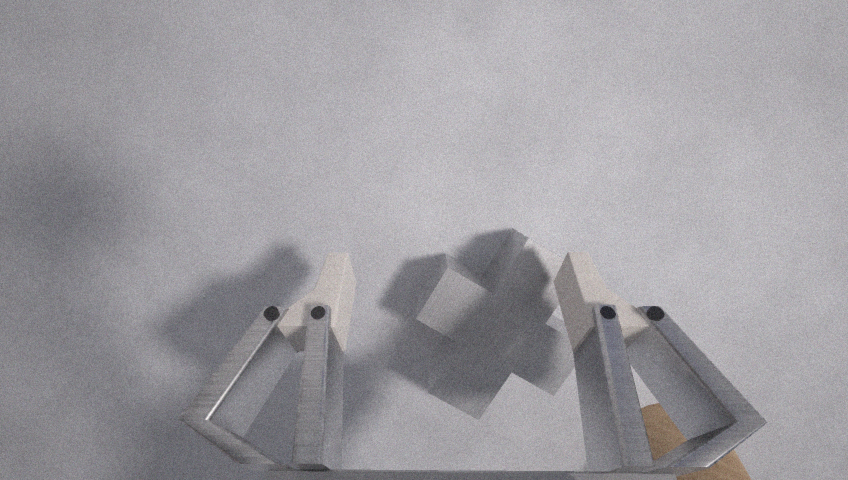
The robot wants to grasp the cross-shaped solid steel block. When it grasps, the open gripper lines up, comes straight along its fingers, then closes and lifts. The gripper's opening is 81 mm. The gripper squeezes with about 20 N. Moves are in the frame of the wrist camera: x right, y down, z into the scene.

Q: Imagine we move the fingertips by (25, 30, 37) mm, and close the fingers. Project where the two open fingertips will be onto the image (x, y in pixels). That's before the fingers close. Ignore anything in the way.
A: (417, 323) and (581, 323)

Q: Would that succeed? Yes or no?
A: Yes

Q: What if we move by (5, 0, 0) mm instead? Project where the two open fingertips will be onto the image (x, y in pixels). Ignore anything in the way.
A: (365, 268) and (573, 267)

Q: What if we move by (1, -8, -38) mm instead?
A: (328, 252) and (613, 251)

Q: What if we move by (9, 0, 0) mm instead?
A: (374, 268) and (581, 267)

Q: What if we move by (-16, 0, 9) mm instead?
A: (318, 266) and (513, 266)
